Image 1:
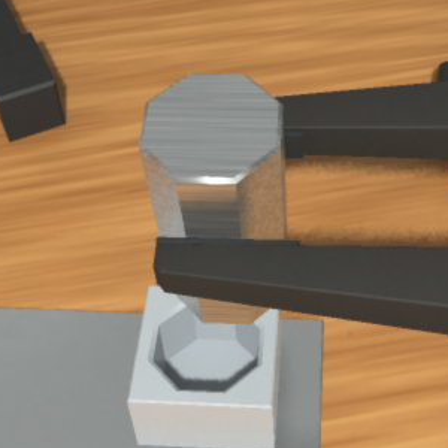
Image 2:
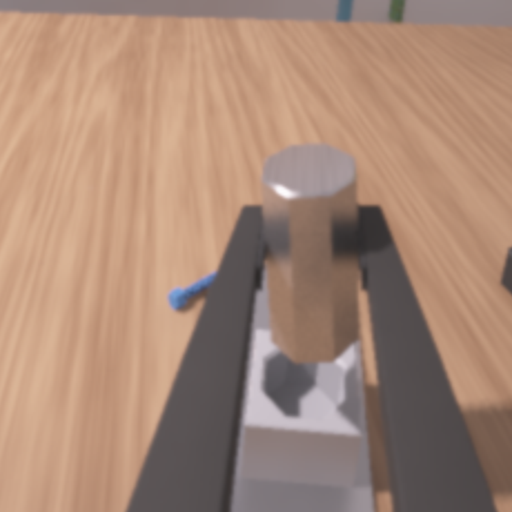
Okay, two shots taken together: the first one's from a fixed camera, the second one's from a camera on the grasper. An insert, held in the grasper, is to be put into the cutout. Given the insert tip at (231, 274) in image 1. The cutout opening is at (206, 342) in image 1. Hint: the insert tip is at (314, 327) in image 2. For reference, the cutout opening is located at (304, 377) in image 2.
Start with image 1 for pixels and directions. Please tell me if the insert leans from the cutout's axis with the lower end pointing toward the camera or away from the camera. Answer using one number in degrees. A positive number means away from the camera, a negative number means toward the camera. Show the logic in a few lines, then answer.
Lower end at (231, 274)
30 mm back along its center line: (219, 189)
If it were straight, that would be at (221, 171)
The difference has a component of 16.5 px toward the camera
At about 4.05 px/mm, that's 16.5 / 4.05 = 4.1 mm
Its tail end leans asin(4.1 / 30) = 8° that way, so its lower end points away from the camera
Final answer: 8

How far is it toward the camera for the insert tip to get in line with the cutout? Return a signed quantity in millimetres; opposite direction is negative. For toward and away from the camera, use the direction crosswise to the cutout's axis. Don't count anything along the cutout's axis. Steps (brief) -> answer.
Image 1: lower end at (231, 274), cutout at (206, 342)
Image 2: lower end at (314, 327), cutout at (304, 377)
Let g be the gap along the axis, d the offset away from image 1's camera, and s the offset to the right in image 1
s ≈ 6.7 mm
In image 1 it looks 12.7 mm out along the axis: 0.56 g + 0.83 d - 0.02 s = 12.7
In image 2 it looks 0.8 mm across the axis (right is positive): 0.96 d + 0.28 s = 0.8
Solving: g = 24.6 mm, d = -1.1 mm
Final answer: -1.1

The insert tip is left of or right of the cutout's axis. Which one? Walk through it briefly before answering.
Lower end at (231, 274), cutout at (206, 342)
Gap along the axis ≈ 24.5 mm
Pushed straight in, it lands at (237, 343)
Its miss has a component of 30.1 px right
Scale that way ≈ 4.52 px/mm
Offset = 30.1 / 4.52 = 6.7 mm
Final answer: right

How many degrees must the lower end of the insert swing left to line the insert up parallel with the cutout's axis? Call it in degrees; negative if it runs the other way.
1

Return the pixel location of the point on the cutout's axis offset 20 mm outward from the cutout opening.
(199, 287)

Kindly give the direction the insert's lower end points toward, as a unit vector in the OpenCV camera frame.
[0.05, 0.58, 0.81]

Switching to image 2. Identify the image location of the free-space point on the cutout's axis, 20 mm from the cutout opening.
(312, 321)

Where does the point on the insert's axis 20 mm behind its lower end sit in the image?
(312, 264)

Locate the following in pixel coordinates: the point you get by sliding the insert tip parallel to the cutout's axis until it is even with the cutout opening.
(304, 398)
